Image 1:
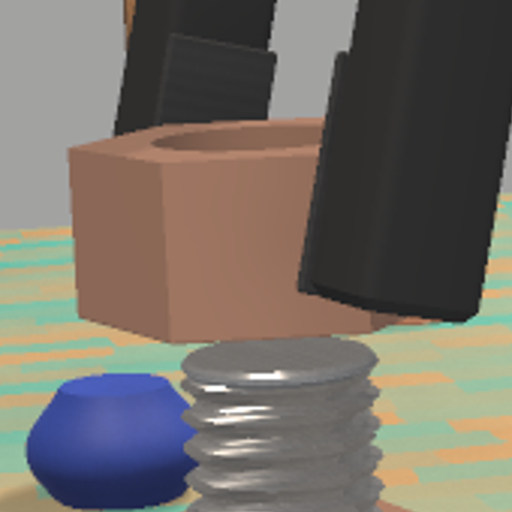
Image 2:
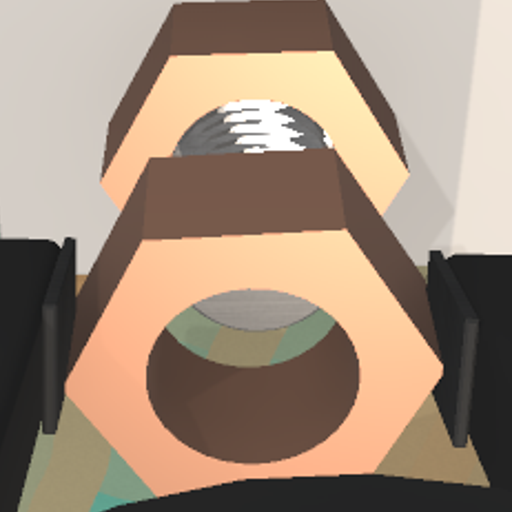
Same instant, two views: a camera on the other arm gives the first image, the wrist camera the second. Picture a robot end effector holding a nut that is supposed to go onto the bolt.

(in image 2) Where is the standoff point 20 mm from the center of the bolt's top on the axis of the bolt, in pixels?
[262, 346]
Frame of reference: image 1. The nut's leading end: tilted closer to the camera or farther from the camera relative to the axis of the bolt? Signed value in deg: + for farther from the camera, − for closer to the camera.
0
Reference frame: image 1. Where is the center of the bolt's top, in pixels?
[278, 353]
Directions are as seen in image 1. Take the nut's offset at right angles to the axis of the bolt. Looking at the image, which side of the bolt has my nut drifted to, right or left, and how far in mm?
Left, 1.3 mm
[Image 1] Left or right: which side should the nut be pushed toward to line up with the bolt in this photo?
right
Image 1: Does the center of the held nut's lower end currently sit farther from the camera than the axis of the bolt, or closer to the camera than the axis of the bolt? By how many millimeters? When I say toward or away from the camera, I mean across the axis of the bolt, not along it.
Farther, 0.7 mm
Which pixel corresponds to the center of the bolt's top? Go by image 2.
[258, 260]
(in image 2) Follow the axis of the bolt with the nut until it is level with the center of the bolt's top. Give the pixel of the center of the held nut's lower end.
[248, 265]
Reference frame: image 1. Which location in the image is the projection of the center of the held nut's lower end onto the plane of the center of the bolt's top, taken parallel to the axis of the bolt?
[267, 352]
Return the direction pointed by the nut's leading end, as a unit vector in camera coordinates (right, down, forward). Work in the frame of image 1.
[0.06, 0.99, 0.11]
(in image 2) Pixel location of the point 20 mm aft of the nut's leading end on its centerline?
[252, 377]
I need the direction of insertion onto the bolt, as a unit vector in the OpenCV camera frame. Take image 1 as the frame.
[0.06, 0.99, 0.11]
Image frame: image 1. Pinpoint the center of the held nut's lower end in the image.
[265, 308]
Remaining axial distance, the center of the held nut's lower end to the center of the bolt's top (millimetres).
5.3 mm
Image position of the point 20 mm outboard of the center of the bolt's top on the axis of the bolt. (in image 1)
[269, 186]
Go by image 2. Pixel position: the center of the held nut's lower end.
[249, 287]
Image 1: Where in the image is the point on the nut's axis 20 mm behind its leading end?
[256, 141]
